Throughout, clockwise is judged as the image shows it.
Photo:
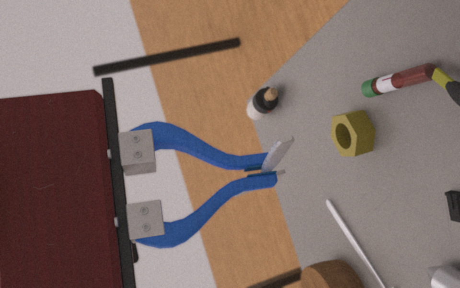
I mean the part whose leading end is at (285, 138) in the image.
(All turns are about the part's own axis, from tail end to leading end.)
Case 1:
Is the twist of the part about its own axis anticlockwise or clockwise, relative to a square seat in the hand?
Anticlockwise
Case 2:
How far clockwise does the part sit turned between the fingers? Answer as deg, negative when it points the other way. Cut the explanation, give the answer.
-10
